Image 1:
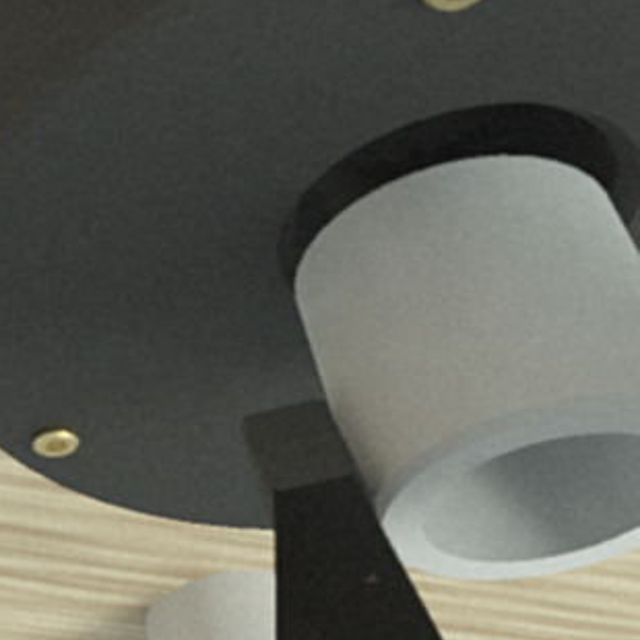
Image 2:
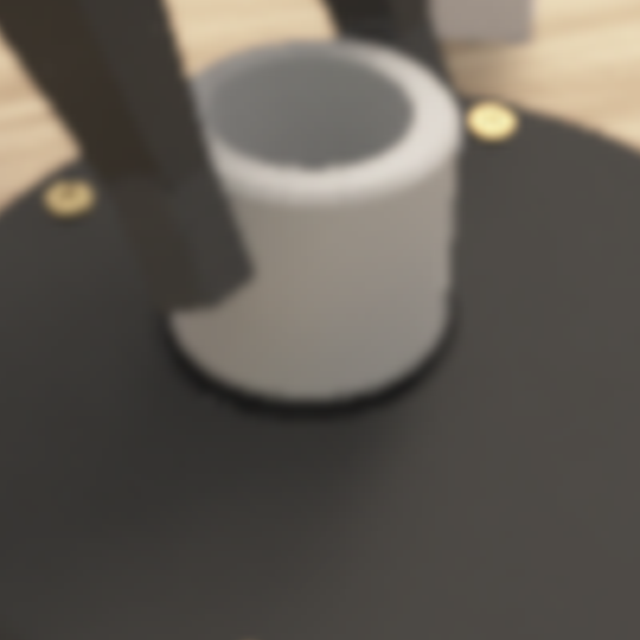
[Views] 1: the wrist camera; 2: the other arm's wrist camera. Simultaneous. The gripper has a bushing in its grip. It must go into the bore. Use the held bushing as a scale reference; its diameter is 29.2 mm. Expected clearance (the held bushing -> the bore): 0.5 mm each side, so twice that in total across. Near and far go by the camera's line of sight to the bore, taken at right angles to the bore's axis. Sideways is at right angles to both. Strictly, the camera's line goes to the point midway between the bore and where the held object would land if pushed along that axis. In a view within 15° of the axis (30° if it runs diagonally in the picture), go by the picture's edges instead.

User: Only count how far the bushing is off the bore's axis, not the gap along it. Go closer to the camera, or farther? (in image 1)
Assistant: Closer.
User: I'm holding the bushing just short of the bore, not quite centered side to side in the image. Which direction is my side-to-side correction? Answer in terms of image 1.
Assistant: Rightward.
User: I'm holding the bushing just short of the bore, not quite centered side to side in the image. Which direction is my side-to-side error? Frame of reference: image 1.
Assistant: Leftward.
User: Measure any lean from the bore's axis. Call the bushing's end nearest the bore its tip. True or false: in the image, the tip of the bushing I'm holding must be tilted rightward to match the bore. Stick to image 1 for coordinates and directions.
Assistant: True
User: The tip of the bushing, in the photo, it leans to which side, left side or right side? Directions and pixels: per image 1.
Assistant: left
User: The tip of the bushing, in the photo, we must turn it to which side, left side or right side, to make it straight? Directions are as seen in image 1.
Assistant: right
